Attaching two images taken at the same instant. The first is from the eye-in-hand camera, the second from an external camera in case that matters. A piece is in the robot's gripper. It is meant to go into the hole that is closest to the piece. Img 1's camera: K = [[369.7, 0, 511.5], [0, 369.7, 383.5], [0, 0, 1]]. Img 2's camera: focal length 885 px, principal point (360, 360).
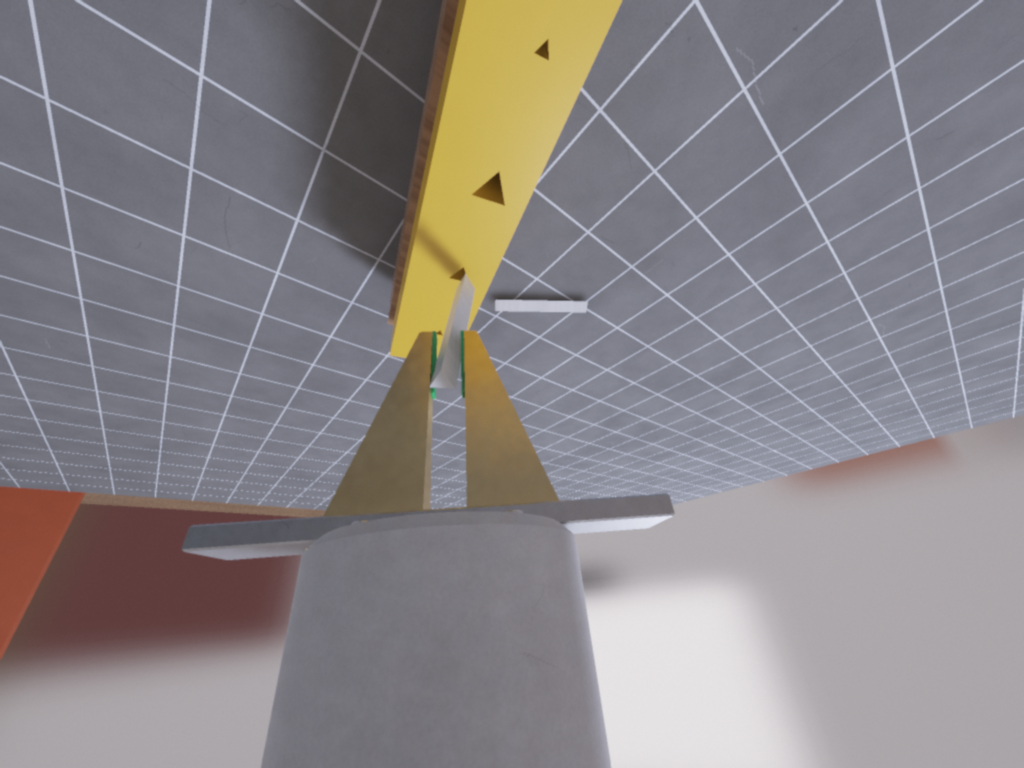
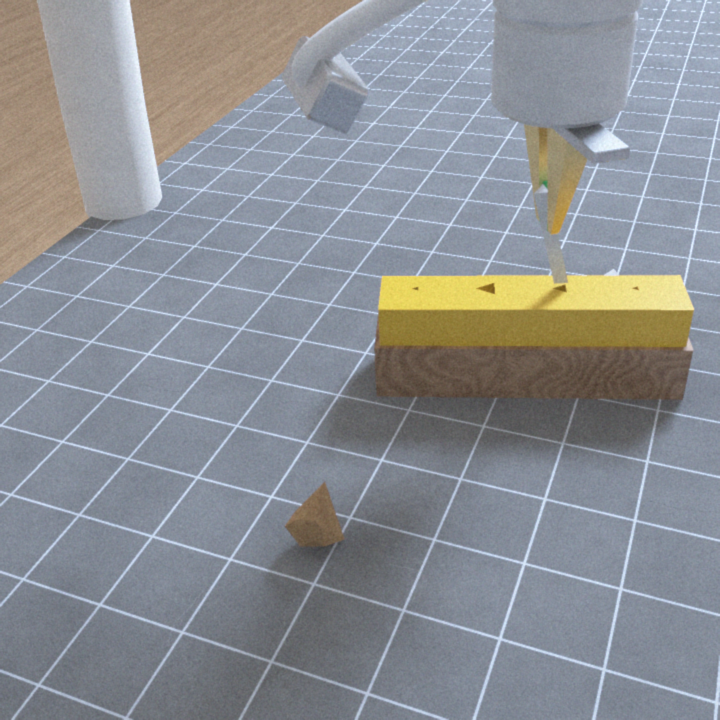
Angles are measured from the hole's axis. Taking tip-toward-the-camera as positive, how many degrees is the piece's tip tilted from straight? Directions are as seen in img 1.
-17 degrees

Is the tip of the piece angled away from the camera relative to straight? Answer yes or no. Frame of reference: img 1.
yes

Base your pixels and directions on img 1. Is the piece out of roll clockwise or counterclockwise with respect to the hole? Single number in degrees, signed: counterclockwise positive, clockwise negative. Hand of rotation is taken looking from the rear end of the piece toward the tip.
18

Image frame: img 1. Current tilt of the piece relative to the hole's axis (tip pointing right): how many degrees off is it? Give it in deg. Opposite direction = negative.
7

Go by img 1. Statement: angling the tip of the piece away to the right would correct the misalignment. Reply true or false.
false

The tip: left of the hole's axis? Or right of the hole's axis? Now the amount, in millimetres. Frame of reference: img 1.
Right, 2.4 mm

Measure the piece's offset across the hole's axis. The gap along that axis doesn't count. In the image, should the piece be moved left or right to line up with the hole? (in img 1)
Left
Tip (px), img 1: (465, 283)
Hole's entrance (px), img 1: (460, 276)
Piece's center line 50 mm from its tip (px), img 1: (450, 345)
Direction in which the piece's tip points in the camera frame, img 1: [0.01, -0.66, 0.75]
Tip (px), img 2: (561, 280)
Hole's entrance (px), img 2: (561, 288)
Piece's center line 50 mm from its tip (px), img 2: (548, 218)
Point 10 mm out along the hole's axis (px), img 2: (562, 274)
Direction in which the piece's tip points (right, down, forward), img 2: [0.31, 0.64, 0.70]
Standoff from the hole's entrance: 4.1 mm
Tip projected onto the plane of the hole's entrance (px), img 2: (560, 286)
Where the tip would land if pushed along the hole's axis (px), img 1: (465, 277)

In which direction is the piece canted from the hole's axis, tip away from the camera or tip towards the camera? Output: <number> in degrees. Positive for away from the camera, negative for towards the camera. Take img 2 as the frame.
14

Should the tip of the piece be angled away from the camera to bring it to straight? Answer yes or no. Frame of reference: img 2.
no

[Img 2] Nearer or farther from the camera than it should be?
farther

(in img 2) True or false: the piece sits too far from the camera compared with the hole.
True
